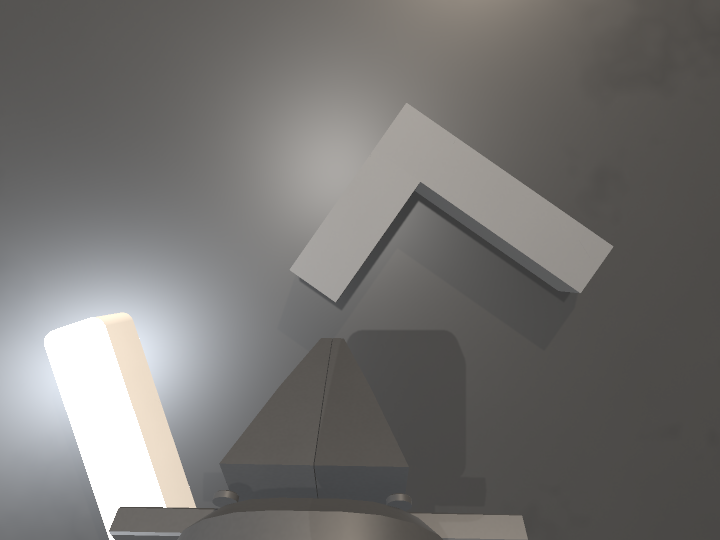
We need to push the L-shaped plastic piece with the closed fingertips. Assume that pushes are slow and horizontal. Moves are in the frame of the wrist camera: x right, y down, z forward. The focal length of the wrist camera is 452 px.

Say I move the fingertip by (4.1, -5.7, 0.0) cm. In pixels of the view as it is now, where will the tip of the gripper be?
(462, 174)

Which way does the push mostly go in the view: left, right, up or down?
up

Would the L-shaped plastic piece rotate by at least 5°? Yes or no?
No
